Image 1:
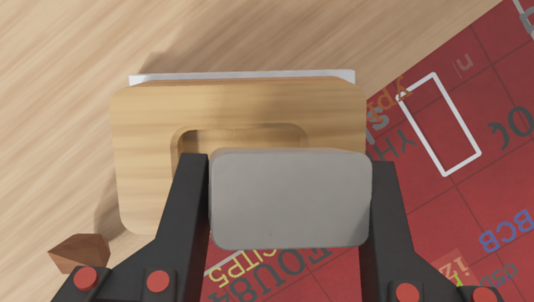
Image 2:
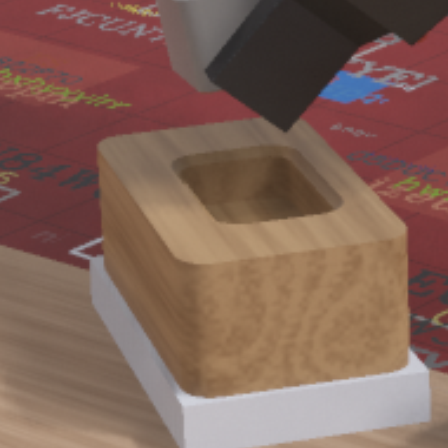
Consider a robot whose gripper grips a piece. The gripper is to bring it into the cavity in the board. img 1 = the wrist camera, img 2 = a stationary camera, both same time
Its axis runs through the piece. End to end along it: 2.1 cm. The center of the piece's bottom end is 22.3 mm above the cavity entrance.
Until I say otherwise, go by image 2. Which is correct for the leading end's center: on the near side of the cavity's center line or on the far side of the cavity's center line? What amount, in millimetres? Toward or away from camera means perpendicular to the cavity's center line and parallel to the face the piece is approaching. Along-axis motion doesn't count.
far side, 11.0 mm

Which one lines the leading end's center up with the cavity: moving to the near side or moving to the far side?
near side

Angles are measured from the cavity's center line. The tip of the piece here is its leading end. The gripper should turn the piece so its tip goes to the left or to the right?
So the tip goes to the left.

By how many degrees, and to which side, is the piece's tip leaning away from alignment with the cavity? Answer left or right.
11 degrees, right
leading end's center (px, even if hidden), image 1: [277, 188]

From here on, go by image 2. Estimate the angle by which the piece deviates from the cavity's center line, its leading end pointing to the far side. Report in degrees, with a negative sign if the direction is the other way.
-7

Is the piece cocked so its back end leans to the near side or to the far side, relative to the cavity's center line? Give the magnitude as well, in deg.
far side, 7°
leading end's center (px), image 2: [235, 68]

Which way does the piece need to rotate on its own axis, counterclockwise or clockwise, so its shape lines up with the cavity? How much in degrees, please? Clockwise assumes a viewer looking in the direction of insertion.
counterclockwise, 3°

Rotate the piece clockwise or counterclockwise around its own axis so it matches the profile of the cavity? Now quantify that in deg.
counterclockwise, 3°

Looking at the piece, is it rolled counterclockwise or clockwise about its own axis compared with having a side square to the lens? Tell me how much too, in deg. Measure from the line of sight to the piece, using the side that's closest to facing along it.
counterclockwise, 9°
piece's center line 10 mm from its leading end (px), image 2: [224, 23]
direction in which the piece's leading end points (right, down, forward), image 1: [-0.16, -0.06, 0.99]
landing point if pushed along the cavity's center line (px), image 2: [239, 165]
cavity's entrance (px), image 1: [240, 168]
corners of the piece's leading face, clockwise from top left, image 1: [210, 148], [343, 149], [341, 225], [209, 228]
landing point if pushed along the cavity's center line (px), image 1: [276, 167]
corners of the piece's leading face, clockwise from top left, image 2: [171, 68], [264, 42], [302, 68], [204, 95]
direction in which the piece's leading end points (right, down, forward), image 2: [0.25, 0.95, 0.16]

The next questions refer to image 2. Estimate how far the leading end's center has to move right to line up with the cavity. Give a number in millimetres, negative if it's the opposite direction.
+3.2

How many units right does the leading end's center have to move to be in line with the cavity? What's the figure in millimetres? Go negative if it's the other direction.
+3.2
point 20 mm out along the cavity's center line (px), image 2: [251, 94]
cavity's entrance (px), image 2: [255, 183]
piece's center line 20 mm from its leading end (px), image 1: [293, 200]

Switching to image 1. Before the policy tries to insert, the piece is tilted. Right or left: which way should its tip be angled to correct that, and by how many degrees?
Right, 8 degrees

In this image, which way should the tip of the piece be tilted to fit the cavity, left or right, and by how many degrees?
Right, 8 degrees
